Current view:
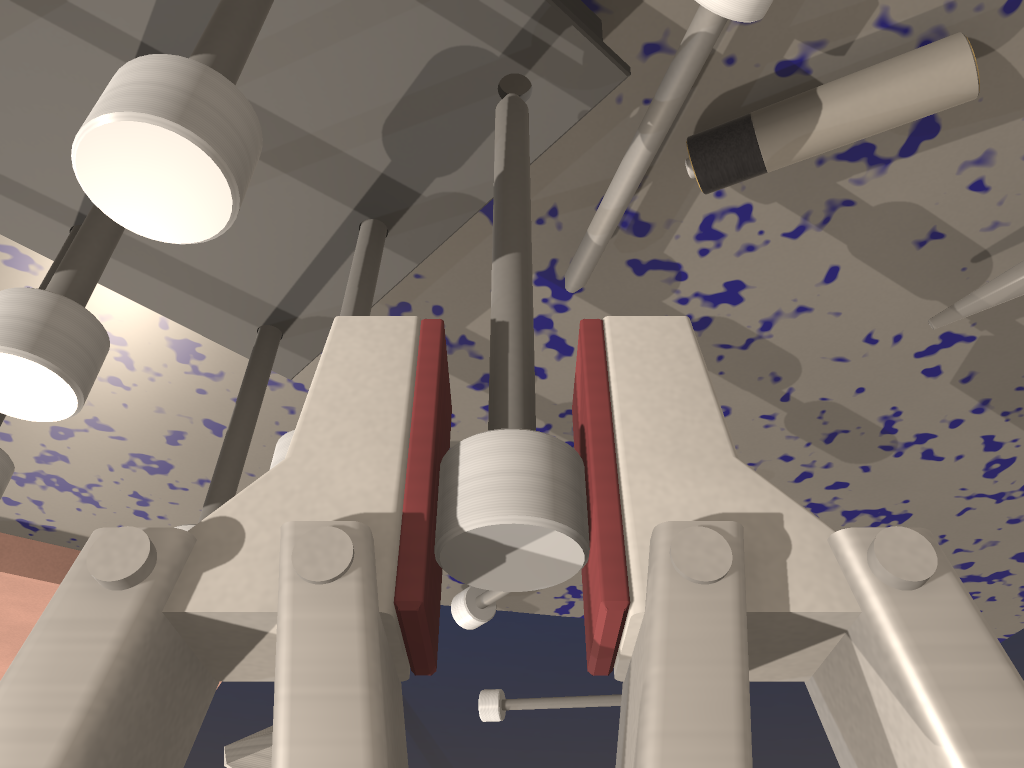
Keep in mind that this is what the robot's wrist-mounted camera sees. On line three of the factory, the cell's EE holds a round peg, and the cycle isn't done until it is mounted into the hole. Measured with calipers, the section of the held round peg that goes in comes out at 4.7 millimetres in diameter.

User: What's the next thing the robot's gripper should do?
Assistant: Tilt the round peg's back end 2° to the left, pivoting on its tip. Shift the round peg 3 mm away from the viewer. Then push it straight in.
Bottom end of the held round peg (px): (512,100)
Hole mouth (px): (515,89)
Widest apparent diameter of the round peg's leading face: 17 px
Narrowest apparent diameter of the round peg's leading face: 15 px
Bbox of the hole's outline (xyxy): [497, 73, 532, 104]
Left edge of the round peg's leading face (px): (503,100)
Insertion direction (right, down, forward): [0.04, -0.78, 0.63]
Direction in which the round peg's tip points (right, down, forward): [0.00, -0.77, 0.64]
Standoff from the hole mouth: 7 mm
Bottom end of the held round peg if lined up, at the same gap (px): (513,116)
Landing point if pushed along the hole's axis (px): (513,73)
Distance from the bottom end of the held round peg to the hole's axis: 3 mm
